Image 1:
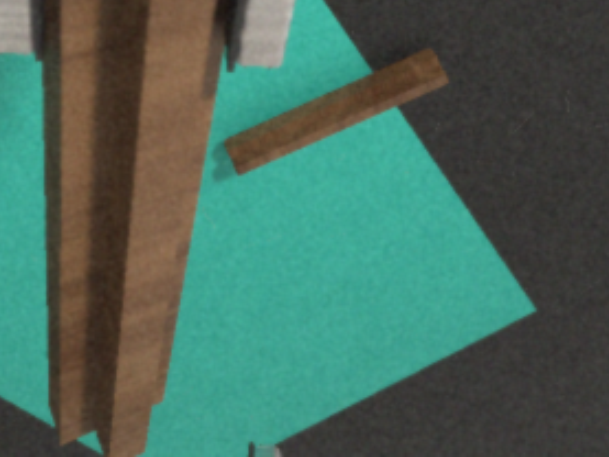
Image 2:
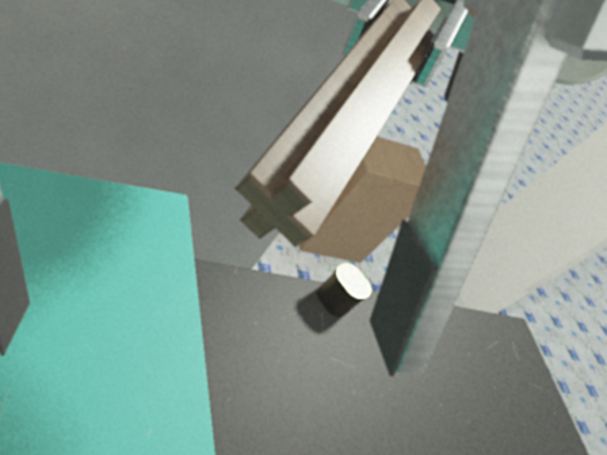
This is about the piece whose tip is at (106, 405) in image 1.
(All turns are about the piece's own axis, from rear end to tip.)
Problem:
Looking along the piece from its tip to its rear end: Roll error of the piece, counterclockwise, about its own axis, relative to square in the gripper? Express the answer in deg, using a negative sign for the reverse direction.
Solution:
-25
